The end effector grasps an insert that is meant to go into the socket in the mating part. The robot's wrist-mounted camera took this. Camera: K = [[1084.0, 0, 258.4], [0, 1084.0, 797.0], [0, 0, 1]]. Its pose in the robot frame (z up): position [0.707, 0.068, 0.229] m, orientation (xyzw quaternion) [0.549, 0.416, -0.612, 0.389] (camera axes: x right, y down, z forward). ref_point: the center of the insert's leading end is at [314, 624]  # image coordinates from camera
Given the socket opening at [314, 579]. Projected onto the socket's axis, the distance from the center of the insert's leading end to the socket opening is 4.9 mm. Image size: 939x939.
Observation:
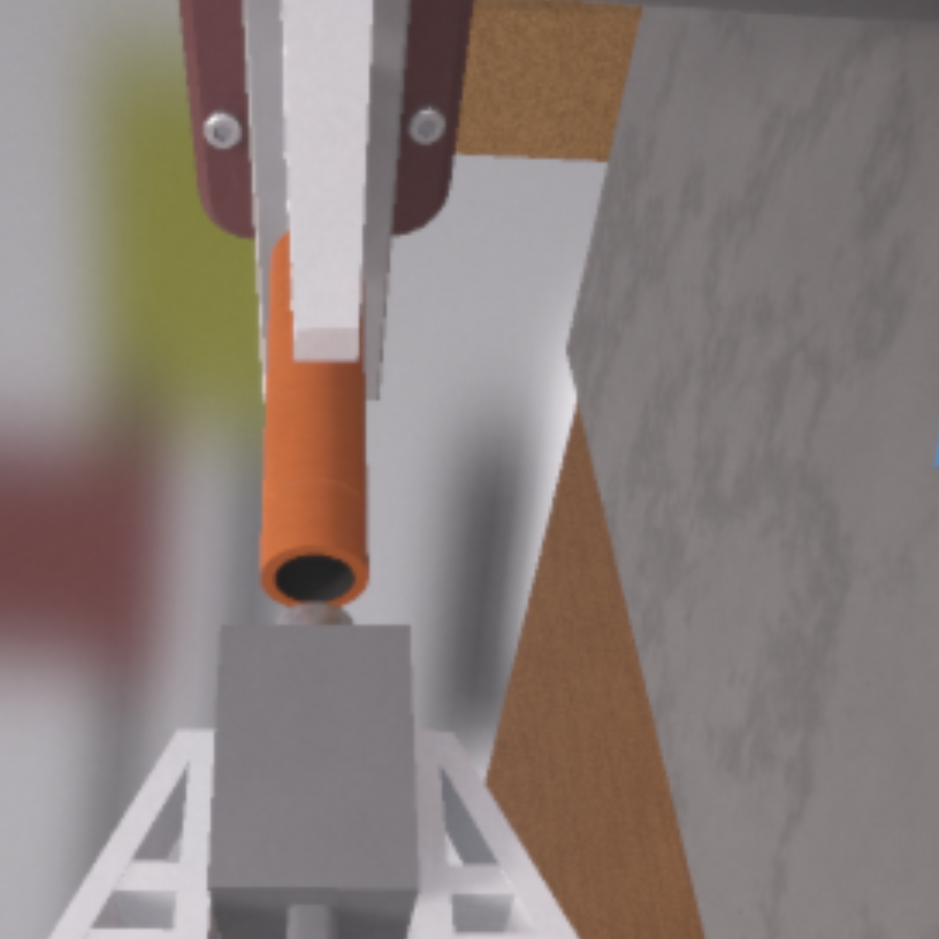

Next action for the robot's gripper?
It's lined up and straight, so slide it straight in.
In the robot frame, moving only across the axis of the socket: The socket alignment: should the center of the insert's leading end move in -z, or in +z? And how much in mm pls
+z, 0.1 mm
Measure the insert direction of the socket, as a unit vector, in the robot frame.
[-0.99, -0.08, 0.07]
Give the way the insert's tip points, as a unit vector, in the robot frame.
[-0.99, -0.08, 0.07]
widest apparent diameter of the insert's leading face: 79 px
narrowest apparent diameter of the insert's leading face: 45 px
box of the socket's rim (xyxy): [274, 554, 354, 603]
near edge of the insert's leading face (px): [315, 601]
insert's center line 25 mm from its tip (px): [312, 888]
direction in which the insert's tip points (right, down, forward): [0.03, -0.91, 0.42]
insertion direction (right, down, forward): [0.03, -0.91, 0.42]
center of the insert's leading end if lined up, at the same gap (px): [314, 624]
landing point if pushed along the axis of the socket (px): [315, 579]
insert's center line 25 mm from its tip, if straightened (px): [313, 888]
